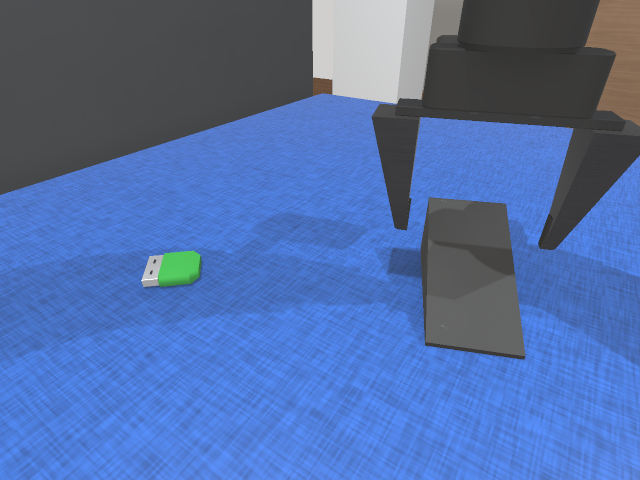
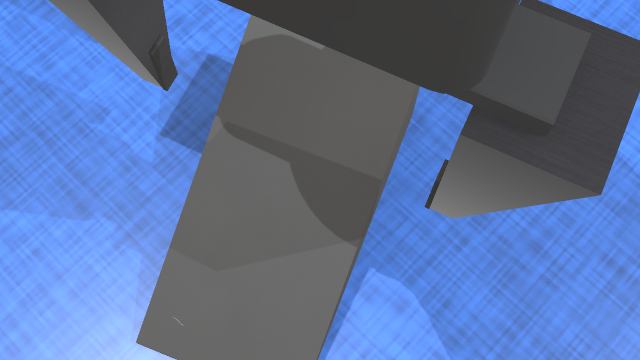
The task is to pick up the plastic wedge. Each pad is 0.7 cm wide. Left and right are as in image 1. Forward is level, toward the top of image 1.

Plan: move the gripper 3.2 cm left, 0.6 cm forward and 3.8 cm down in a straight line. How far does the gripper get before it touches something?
About 2.5 cm
